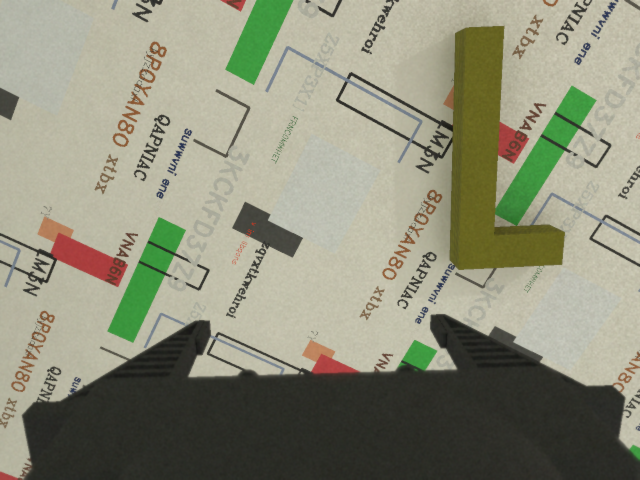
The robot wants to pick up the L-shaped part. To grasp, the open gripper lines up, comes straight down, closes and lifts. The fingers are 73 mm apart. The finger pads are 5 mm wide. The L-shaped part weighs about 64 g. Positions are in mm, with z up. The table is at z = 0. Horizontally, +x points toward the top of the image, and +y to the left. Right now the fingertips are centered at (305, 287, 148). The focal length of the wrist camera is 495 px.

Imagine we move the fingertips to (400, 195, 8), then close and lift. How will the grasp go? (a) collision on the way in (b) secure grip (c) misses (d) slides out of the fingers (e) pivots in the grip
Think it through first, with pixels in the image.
Open fingertips: (414, 62) and (543, 60)
Their height above the table: 8 mm
Way in: clear.
The fingers overlap it by 12 mm from their tips.
Width at the pads: 19 mm
Once gripped, the pads press on it head-on.
Weight: about 64 g
Center of mass: (486, 176), 65 mm horizontally from the middle of where it's gripped
The pads can hold that.
Answer: b

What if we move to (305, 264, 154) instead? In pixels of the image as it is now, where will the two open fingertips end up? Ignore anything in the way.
(280, 335) and (507, 329)

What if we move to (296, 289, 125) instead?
(217, 322) and (408, 317)

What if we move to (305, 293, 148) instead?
(194, 327) and (414, 321)
